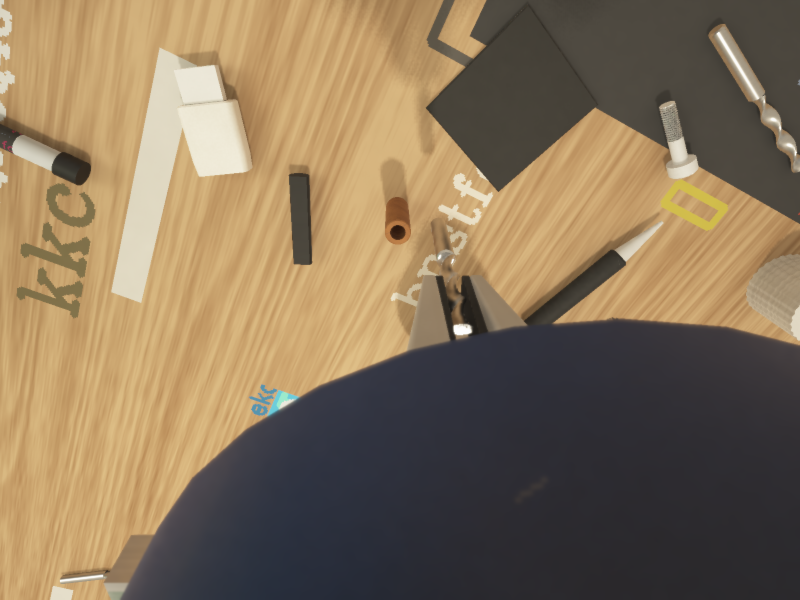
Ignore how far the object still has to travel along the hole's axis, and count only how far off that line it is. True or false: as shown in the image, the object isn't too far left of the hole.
True

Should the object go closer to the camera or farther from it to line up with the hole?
Farther

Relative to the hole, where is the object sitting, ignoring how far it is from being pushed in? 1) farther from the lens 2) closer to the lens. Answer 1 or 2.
2
